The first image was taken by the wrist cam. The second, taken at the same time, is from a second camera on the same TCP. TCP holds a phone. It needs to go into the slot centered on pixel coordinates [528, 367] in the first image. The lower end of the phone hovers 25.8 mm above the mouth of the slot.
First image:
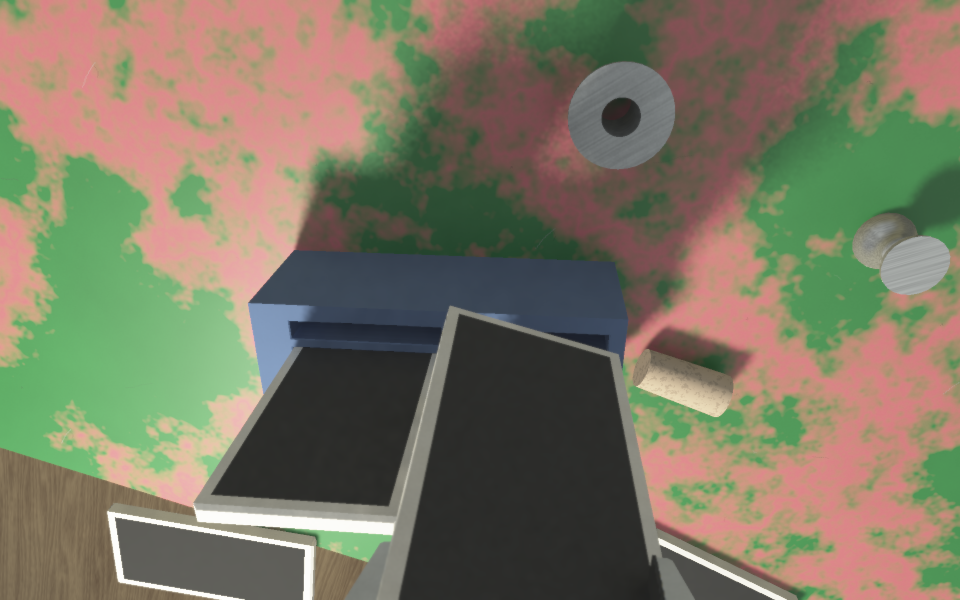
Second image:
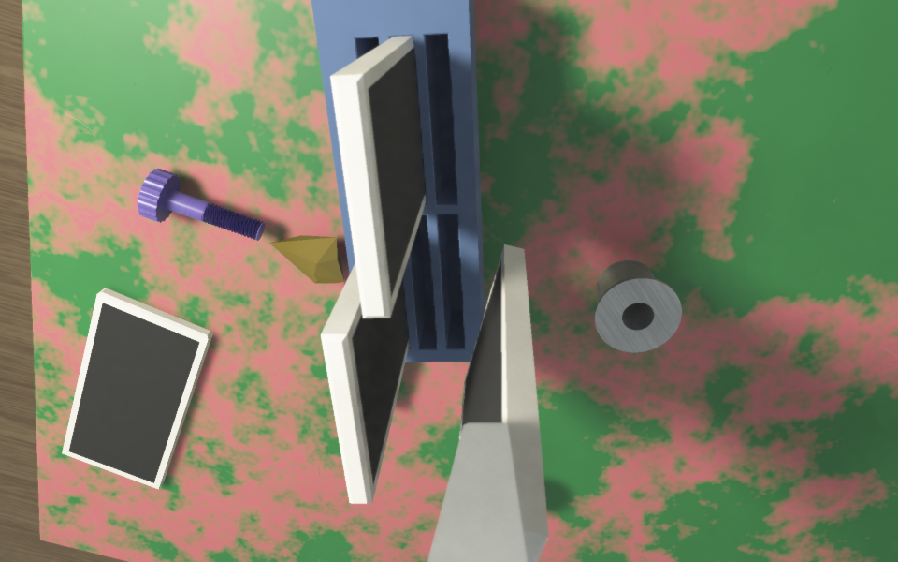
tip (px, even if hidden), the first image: (531, 336)
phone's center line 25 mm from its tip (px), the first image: (531, 377)
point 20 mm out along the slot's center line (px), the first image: (527, 395)
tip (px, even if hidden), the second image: (492, 317)
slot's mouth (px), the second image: (422, 286)
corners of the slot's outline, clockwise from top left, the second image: (406, 216), (426, 215), (437, 349), (418, 349)
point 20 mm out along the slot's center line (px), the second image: (416, 309)
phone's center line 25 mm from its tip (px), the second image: (491, 355)
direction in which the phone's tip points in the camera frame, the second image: [0.07, -0.45, 0.89]
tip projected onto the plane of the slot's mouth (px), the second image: (492, 286)
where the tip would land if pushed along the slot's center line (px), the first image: (532, 303)

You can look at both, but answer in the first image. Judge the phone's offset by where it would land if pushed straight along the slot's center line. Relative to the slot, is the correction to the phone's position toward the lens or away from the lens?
Away from the lens

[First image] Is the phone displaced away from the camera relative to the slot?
No

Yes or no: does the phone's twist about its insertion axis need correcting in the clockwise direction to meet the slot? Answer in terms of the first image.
No

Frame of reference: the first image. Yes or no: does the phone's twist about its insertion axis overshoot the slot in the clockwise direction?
Yes

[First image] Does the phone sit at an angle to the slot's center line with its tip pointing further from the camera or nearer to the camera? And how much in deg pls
0°

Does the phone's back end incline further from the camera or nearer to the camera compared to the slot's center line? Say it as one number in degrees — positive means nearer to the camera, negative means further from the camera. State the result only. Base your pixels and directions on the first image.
0

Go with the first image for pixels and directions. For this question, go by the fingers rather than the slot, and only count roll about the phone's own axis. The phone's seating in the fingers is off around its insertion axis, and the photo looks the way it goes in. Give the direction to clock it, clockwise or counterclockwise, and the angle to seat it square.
counterclockwise, 16°

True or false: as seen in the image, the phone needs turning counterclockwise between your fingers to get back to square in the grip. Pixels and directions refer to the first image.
True

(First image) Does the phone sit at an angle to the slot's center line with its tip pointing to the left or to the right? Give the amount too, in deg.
1° left

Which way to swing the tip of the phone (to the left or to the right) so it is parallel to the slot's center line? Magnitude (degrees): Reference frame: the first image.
1° right
